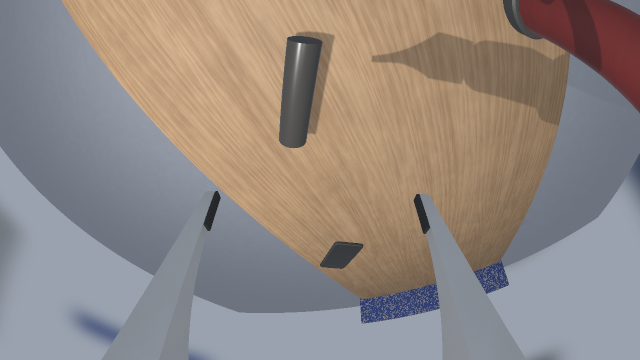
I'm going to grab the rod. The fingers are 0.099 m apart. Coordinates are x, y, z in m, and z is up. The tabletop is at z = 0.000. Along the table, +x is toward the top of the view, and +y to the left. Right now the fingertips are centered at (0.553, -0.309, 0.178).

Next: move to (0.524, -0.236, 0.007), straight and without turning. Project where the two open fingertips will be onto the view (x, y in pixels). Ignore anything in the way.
(217, 98) and (298, 94)

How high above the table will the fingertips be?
0.007 m

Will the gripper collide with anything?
Yes

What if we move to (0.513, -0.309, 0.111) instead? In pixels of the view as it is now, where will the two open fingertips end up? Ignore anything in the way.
(258, 162) and (378, 164)

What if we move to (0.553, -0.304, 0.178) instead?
(211, 193) and (405, 196)

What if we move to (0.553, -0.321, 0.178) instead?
(241, 194) and (435, 196)

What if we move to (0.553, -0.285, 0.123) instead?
(213, 132) and (357, 132)
